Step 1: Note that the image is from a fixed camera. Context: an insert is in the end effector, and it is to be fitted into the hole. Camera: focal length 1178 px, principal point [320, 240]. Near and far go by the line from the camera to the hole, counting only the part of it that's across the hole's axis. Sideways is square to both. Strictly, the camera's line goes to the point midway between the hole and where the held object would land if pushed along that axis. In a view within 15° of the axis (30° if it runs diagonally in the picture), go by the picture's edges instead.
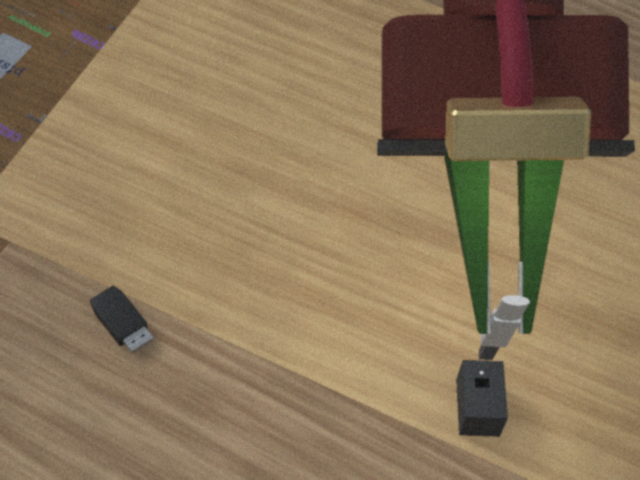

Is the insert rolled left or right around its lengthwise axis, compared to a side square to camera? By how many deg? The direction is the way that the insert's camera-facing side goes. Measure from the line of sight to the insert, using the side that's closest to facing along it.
29° right
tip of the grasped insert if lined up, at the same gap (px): [488, 365]
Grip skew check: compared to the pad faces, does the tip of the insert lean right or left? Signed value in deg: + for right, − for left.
-8
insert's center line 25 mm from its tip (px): [497, 332]
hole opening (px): [482, 382]
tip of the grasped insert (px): [485, 355]
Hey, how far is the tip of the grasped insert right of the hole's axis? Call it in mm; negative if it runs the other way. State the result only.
-3
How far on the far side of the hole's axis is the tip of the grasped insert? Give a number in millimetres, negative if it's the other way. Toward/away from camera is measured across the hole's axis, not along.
4
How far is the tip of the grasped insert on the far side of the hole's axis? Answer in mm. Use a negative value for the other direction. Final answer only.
4
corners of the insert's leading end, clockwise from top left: [478, 350], [491, 351], [492, 360], [478, 359]
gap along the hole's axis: 20 mm
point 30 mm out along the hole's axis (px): [492, 356]
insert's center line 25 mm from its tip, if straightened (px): [493, 332]
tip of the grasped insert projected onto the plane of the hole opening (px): [478, 373]
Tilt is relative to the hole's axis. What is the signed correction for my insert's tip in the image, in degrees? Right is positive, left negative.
5°
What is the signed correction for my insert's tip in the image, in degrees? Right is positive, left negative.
5°
